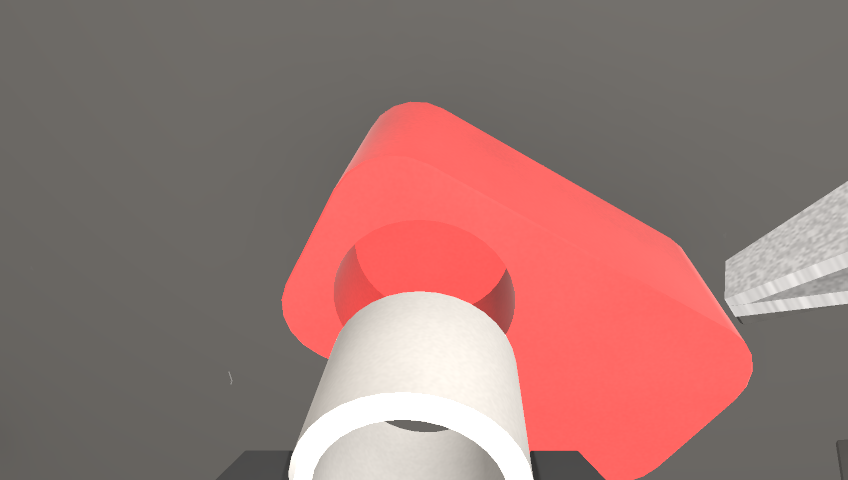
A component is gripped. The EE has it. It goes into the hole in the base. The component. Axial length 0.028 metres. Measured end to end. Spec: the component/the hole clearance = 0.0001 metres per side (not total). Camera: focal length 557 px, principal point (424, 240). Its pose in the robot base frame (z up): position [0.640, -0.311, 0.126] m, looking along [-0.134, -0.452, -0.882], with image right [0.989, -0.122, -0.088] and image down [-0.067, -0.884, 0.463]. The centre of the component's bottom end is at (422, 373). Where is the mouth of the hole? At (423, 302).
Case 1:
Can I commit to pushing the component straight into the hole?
No. Tilt the component's rear end 5° away from the camera, pivoting on its leading end. Shift the component 2 mm left and 10 mm towards the camera. Then slide it straight in.
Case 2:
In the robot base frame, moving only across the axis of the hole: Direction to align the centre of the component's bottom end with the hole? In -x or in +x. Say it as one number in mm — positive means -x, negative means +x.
-1
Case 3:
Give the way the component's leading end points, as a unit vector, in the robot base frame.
[-0.03, -0.08, -1.00]
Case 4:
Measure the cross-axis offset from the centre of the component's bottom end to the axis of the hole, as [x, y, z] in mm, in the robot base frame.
[0.5, 10.1, 0.0]
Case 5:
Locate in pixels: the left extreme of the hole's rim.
(333, 288)
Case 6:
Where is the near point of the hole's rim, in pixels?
(434, 221)
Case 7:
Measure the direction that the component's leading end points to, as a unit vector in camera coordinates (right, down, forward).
[0.06, -0.39, 0.92]
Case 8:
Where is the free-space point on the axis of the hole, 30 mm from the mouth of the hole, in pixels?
(404, 419)
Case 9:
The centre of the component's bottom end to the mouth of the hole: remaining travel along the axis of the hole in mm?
9 mm
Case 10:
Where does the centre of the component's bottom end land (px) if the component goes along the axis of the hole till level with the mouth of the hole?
(426, 344)
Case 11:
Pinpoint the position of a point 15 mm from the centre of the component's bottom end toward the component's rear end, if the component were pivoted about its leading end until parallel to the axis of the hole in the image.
(414, 436)
